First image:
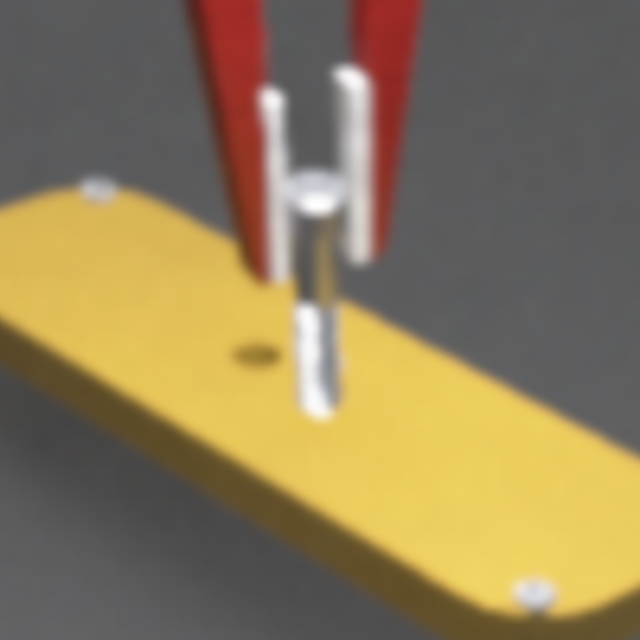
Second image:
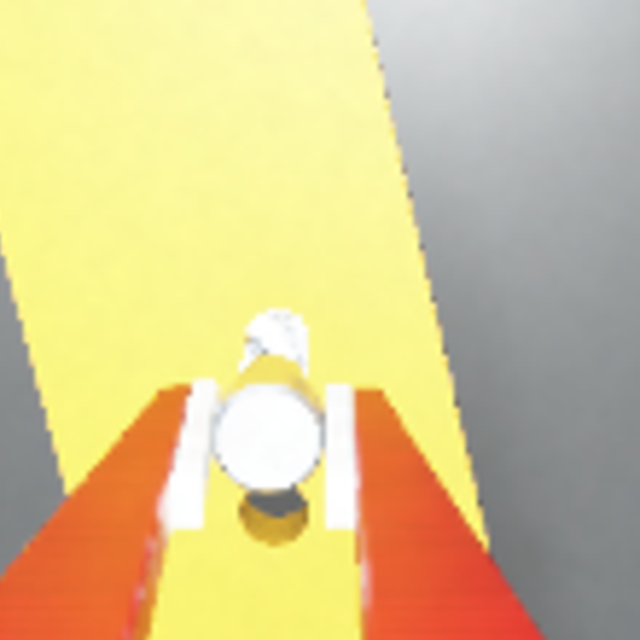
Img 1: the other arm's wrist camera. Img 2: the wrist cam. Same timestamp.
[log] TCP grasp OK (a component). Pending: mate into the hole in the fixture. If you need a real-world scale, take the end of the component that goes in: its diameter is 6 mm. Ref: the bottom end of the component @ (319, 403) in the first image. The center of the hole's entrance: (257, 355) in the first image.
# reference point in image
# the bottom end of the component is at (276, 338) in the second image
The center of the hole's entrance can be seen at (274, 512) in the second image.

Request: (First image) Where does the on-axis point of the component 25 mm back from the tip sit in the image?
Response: (314, 219)
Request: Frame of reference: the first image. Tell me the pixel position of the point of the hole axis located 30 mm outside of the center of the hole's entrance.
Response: (253, 138)
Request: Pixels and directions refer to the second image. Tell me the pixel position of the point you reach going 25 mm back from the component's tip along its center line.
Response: (269, 424)
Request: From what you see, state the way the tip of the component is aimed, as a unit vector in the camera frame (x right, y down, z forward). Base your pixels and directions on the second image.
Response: [-0.02, -0.18, 0.98]
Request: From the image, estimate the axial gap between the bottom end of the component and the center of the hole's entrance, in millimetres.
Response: 2 mm
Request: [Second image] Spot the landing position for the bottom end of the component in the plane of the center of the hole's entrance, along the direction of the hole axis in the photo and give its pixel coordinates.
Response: (277, 333)
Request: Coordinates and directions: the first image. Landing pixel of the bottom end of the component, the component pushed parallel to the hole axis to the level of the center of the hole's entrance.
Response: (319, 416)
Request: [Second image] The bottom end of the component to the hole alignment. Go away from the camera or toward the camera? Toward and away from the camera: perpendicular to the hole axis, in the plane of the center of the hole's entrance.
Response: Away
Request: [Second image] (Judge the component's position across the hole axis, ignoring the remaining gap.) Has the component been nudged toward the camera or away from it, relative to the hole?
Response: Toward it
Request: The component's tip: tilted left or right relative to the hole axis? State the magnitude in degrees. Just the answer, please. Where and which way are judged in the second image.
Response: Left, 2°
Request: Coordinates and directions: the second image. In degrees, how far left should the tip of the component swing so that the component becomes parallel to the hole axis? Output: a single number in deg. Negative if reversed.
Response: -2
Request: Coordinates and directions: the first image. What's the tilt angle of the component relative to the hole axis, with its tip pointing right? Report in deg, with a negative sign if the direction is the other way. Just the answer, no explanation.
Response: +2
